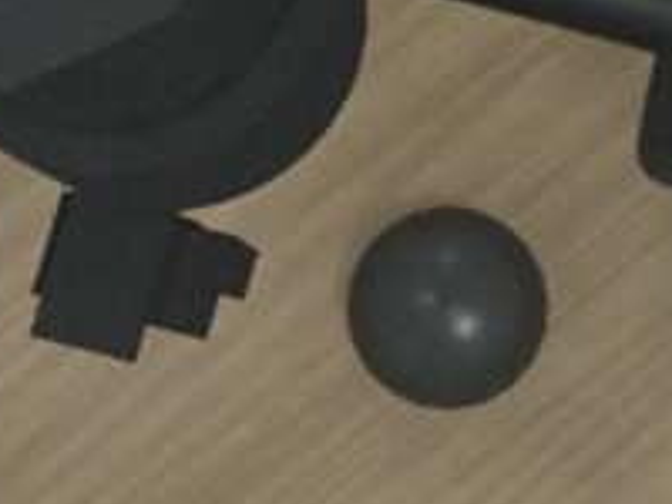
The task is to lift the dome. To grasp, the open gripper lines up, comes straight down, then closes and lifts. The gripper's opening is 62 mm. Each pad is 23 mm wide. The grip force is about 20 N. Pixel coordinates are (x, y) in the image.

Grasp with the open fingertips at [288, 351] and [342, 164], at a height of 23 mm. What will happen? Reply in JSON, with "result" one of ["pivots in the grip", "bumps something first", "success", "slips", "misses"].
{"result": "misses"}
